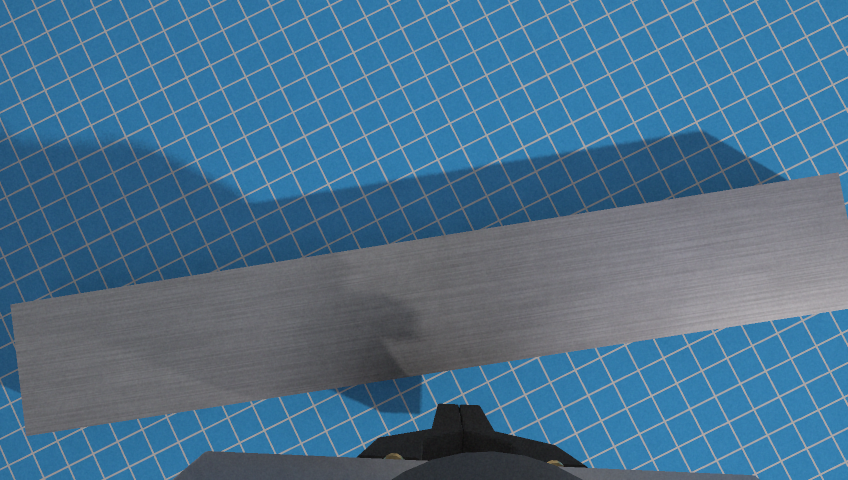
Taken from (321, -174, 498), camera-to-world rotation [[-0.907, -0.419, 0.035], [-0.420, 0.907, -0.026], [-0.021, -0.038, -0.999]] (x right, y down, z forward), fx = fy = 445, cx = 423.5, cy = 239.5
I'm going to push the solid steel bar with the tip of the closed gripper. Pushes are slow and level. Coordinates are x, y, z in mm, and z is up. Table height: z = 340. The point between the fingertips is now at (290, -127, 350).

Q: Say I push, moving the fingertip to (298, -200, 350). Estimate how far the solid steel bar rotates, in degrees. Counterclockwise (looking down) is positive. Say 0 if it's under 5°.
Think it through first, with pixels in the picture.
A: The push goes from (458, 428) to (529, 216).
In the picture, it goes mostly up.
The center of mass is at (429, 302).
The push's line passes right of the center of mass.
Pushing up, right of the center of mass, turns it counterclockwise.
Answer: 20
